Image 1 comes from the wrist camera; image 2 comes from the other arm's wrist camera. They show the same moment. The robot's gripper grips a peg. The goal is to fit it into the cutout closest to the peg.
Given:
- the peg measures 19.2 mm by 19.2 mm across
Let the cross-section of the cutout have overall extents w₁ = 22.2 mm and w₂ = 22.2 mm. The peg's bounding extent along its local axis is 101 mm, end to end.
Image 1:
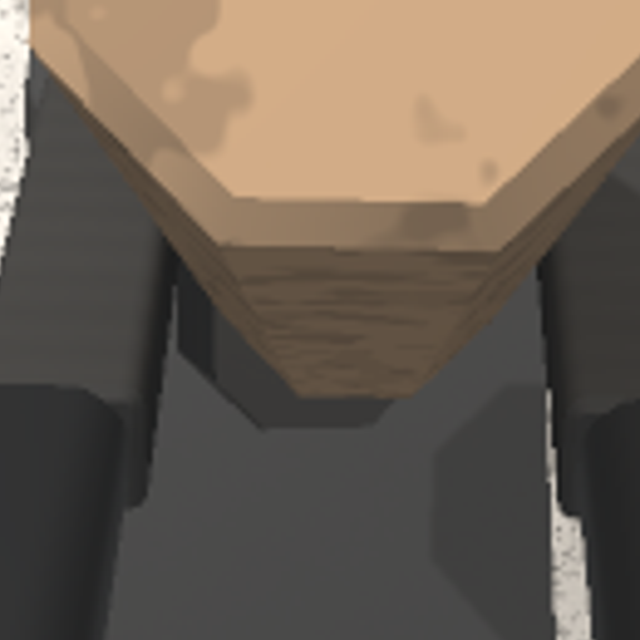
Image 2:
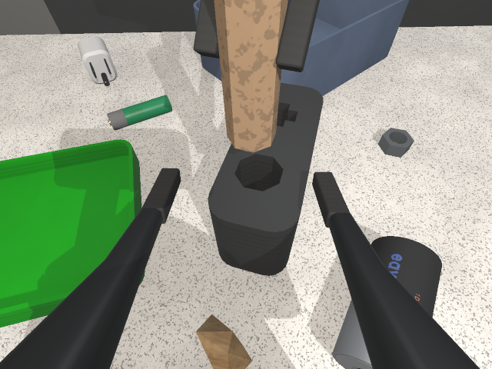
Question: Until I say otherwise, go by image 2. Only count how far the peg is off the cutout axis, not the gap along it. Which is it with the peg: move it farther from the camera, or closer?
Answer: Move it closer to the camera, 0.9 mm.

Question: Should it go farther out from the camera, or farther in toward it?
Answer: Farther in toward the camera, 0.9 mm.
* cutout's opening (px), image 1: (311, 292)
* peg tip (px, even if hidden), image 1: (358, 264)
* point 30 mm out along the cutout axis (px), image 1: (302, 255)
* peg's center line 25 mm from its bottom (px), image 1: (358, 223)
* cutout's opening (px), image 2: (259, 171)
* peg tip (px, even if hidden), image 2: (251, 136)
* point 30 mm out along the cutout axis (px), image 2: (260, 124)
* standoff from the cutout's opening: 22.0 mm
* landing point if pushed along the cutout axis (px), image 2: (251, 170)
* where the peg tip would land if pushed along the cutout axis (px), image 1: (358, 290)
